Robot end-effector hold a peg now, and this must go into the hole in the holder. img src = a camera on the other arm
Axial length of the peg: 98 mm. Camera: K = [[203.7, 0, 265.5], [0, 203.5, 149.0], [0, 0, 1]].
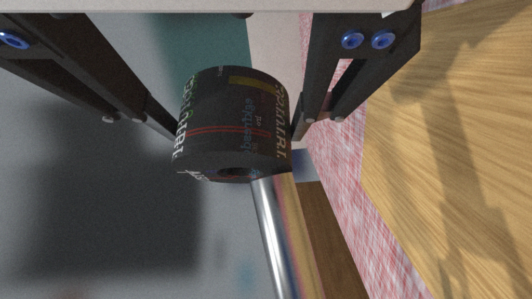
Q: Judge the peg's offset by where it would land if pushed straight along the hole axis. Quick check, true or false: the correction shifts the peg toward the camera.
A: False
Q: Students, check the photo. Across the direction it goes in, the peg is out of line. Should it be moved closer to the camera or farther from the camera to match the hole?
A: Farther
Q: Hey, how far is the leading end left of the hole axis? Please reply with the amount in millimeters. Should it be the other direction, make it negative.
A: -21
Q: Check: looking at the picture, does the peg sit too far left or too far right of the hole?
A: Too far right
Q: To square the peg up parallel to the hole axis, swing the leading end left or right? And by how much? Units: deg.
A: Right, 14 deg
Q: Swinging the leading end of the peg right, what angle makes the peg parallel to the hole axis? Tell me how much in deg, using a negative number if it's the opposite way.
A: 14
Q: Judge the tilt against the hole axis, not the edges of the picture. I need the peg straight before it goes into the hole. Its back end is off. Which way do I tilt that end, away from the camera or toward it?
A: Toward the camera.
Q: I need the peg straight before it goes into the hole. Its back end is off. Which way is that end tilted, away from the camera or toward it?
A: Away from the camera.
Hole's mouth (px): (240, 173)
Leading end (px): (270, 177)
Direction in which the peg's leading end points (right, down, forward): [-0.23, -0.95, 0.21]
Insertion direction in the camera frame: [0.00, -0.93, 0.36]
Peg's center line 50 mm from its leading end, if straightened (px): (271, 265)
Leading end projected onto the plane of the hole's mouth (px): (270, 170)
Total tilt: 16 deg
